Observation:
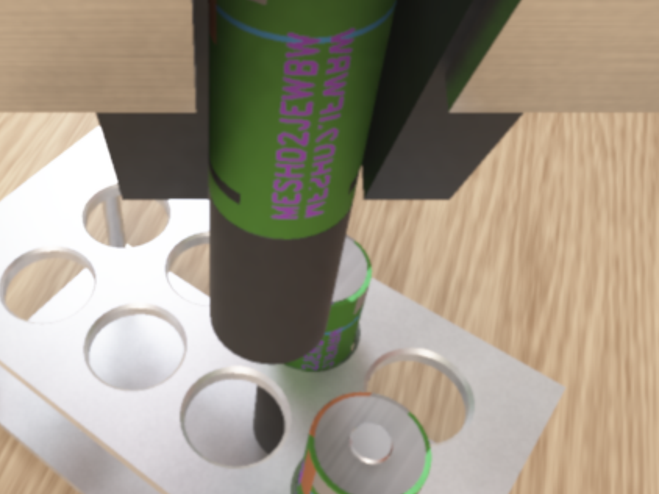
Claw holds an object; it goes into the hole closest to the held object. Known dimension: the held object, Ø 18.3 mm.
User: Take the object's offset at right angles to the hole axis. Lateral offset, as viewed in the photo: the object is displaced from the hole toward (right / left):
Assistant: Right
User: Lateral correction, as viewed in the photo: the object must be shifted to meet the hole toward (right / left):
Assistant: Left
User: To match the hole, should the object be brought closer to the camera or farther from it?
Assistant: Closer
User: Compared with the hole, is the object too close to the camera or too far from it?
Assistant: Too far
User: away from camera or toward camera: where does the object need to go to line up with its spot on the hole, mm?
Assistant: toward camera, 3 mm
